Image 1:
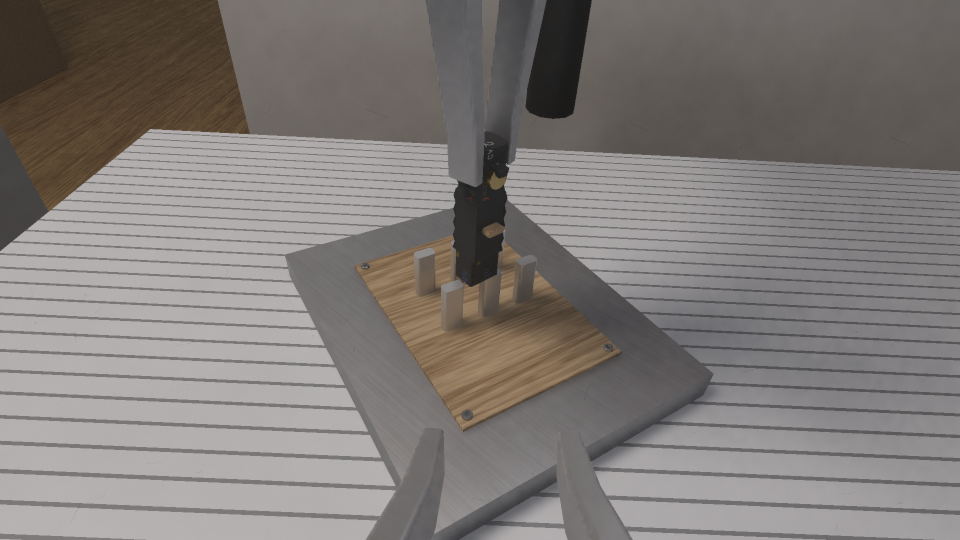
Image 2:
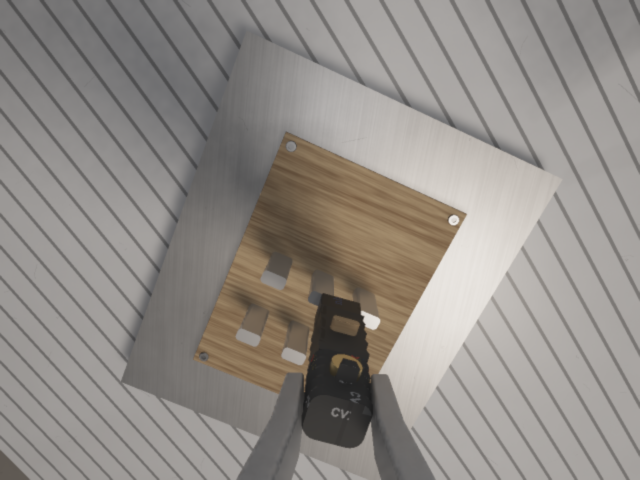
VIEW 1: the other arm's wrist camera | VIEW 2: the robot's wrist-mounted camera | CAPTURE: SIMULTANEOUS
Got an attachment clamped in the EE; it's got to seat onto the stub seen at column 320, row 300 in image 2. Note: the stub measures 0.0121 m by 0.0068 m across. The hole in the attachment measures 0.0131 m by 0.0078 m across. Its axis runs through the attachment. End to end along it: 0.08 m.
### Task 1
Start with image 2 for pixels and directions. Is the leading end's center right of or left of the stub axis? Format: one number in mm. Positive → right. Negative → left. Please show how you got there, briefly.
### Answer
Leading end at x=337, y=310, stub at x=320, y=300
Gap along the axis ≈ 1.5 mm
Pushed straight on, it lands at x=337, y=309
Its miss has a component of 17.2 px right
Scale that way ≈ 2.06 px/mm
Offset = 17.2 / 2.06 = 8.3 mm
So: 8.3

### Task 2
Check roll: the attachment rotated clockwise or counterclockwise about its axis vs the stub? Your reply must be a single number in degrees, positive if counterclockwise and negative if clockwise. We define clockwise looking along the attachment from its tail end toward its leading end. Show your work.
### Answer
Across its leading end, its midline runs from x=318, y=305 to x=356, y=315
Matched to the stub, that would run from x=319, y=302 to x=355, y=318
So it's rolled about 8° counterclockwise
So: 8

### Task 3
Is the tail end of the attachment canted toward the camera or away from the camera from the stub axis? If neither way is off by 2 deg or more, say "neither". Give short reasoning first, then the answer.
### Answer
If it were straight, the attachment would be seen about 25° from end-on
It's seen about 25° from end-on
Its tail end leans 25 - 25 = 0°
So: neither

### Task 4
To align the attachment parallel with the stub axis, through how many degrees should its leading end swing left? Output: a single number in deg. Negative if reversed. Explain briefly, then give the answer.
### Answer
Leading end at x=337, y=310
50 mm back along its center line: x=337, y=368
If it were straight, that would be at x=337, y=368
The difference has a component of 0.0 px right
At about 2.67 px/mm, that's 0.0 / 2.67 = 0.0 mm
Its tail end leans asin(0.0 / 50) = 0° that way
So: 0

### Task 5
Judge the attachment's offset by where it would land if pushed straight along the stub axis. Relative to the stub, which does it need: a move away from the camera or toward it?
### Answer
toward

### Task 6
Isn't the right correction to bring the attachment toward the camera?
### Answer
Yes

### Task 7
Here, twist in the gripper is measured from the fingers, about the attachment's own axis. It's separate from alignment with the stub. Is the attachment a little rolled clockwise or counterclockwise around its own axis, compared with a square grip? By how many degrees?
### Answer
Clockwise, 16 deg
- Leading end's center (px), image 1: x=476, y=274
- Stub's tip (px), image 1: x=490, y=272
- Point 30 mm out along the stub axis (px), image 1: x=494, y=228
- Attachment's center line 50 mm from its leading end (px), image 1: x=480, y=196
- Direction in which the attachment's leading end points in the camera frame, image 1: [-0.05, 0.78, 0.62]
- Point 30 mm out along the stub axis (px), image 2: x=317, y=329
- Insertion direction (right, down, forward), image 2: [0.04, -0.28, 0.96]
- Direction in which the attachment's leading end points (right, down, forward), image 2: [0.04, -0.28, 0.96]
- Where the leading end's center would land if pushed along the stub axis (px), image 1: x=476, y=276
